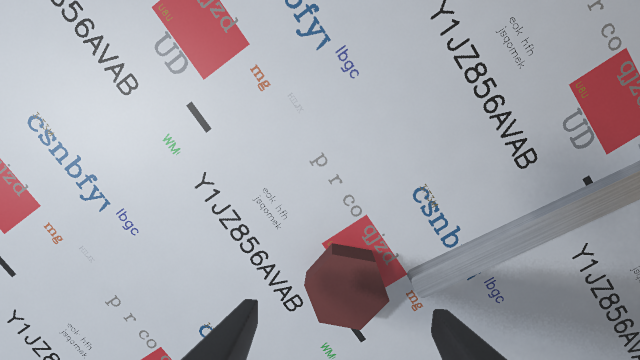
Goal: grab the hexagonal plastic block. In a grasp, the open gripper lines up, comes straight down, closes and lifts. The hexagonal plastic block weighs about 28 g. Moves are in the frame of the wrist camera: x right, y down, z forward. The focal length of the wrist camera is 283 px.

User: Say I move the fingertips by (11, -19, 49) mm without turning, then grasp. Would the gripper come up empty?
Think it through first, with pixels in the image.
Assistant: Open fingertips: (293, 244) and (418, 250)
Their height above the table: 11 mm
Way in: clear.
The fingers overlap it by 6 mm from their tips.
They only catch its edge, so the first finger pushes it aside.
Answer: Yes.
